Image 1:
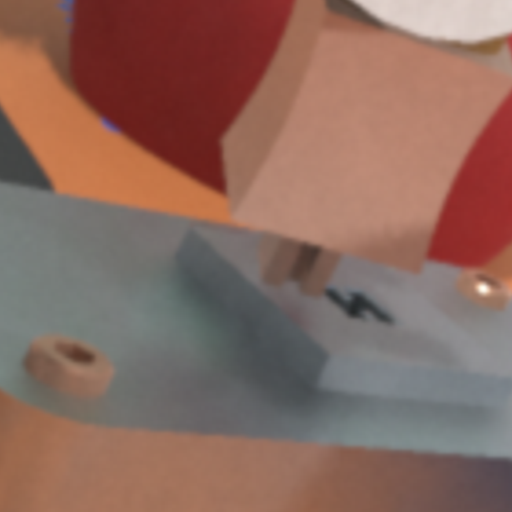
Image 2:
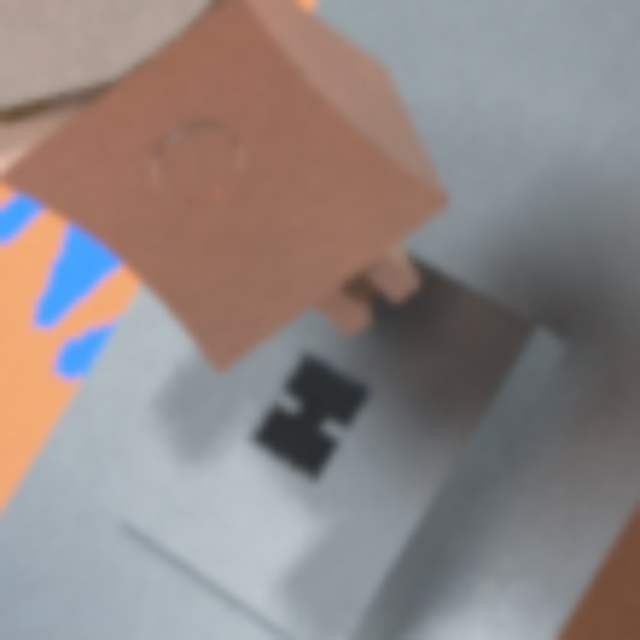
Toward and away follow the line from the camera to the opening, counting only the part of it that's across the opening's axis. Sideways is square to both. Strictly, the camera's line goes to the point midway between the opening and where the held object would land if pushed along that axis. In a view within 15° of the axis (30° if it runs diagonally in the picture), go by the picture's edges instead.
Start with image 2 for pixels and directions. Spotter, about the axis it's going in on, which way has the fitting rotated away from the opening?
Clockwise
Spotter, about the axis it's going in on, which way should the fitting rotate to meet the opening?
Counterclockwise
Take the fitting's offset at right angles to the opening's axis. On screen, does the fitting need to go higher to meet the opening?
No
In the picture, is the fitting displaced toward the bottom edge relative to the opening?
No
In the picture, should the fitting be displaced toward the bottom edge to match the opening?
Yes
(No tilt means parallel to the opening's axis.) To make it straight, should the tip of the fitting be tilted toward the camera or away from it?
The tip should be tilted 8° away from the camera.
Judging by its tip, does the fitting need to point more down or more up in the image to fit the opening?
up
